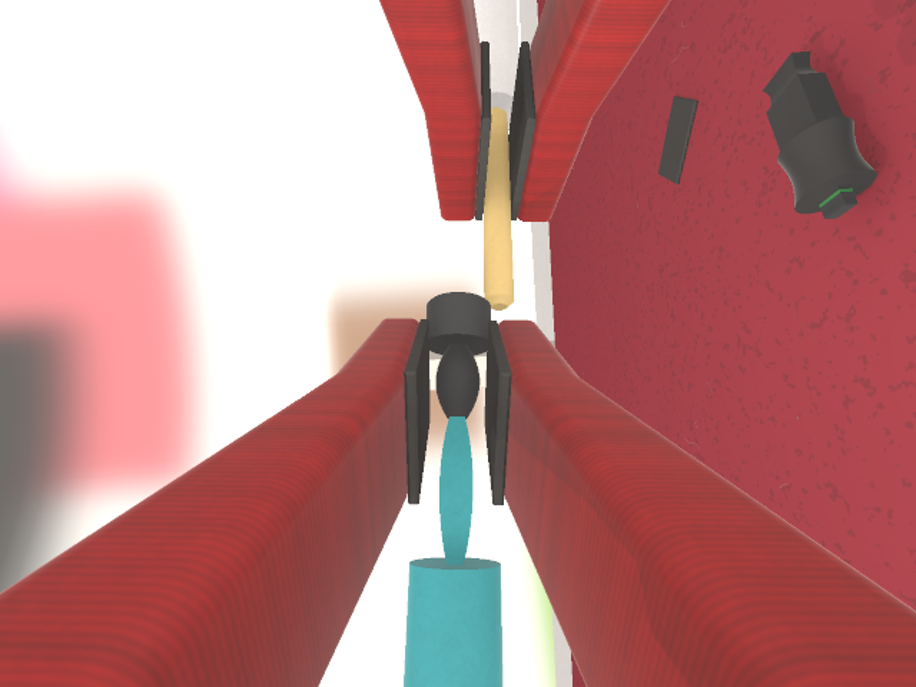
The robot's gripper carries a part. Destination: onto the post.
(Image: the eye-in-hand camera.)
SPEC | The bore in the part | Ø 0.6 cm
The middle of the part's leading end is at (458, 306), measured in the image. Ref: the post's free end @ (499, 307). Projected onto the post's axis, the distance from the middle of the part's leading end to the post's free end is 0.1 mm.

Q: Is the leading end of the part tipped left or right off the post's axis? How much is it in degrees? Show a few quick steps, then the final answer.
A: Leading end at (458, 306)
50 mm back along its center line: (454, 614)
If it were straight, that would be at (454, 614)
The difference has a component of 0.0 px right
At about 6.81 px/mm, that's 0.0 / 6.81 = 0.0 mm
Its rear end leans asin(0.0 / 50) = 0° that way
Answer: 0°
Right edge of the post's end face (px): (507, 307)
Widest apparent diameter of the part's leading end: 64 px
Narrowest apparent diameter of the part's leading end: 28 px
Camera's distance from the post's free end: 8.1 cm
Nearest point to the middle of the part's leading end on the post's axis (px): (499, 307)
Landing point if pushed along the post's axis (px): (458, 305)
